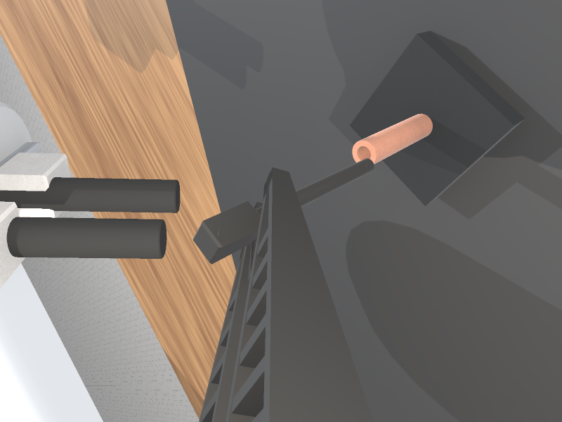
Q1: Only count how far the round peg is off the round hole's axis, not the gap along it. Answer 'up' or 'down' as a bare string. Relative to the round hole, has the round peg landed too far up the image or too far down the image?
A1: down

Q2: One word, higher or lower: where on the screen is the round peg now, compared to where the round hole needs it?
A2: lower

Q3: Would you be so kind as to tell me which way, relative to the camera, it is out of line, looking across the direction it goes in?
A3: Toward the camera
